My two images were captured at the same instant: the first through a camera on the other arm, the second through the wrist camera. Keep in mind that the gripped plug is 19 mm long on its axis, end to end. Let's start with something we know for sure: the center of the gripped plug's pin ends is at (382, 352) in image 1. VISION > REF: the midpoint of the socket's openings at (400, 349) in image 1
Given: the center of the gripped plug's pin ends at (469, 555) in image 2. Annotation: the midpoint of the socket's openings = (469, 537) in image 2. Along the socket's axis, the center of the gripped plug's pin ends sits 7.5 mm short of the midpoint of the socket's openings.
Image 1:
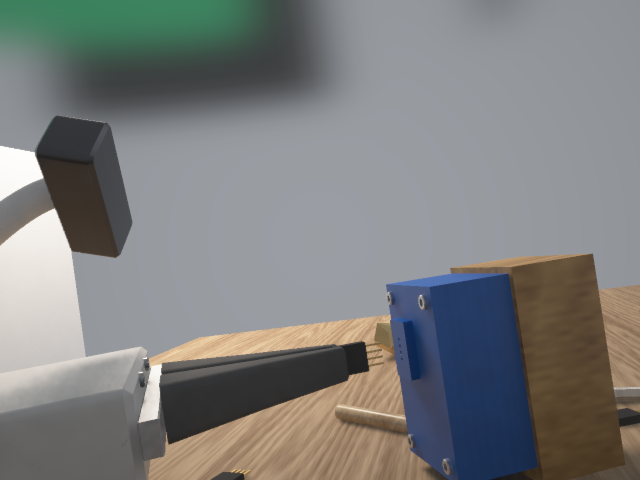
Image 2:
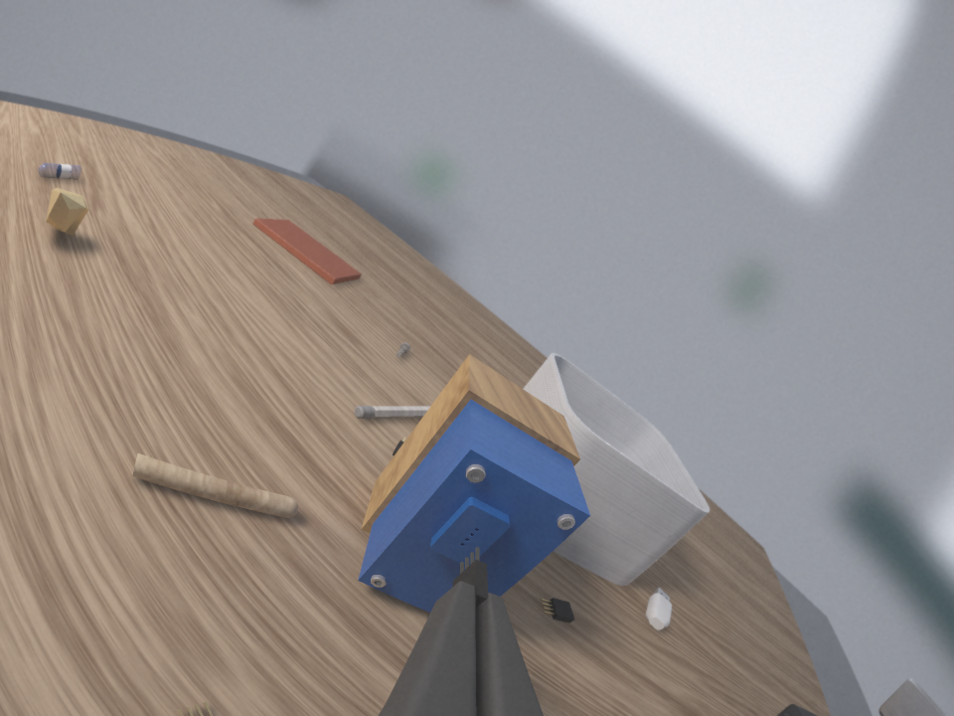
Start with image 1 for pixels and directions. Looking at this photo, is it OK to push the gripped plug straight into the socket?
Yes. It's lined up and straight, so slide it straight in.
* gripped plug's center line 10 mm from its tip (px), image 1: (357, 357)
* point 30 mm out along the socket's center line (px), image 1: (325, 363)
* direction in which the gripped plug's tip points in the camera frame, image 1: [0.96, -0.14, 0.24]
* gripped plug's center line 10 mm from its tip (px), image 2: (469, 581)
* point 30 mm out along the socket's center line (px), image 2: (469, 618)
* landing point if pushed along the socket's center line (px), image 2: (469, 537)
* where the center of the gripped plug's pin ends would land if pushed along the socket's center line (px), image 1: (400, 349)
